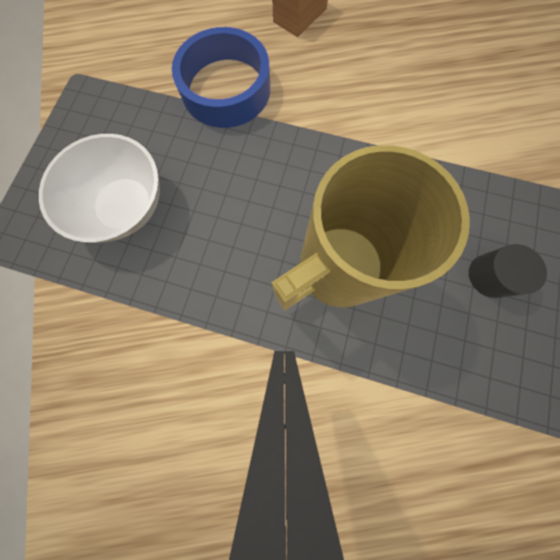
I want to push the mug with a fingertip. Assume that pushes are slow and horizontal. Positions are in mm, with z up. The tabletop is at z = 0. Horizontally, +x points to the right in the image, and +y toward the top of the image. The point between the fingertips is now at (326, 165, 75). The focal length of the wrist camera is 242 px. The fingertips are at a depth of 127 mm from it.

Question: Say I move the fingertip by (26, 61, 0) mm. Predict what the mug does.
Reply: It slides, and turns clockwise by about 20° (seen from above).
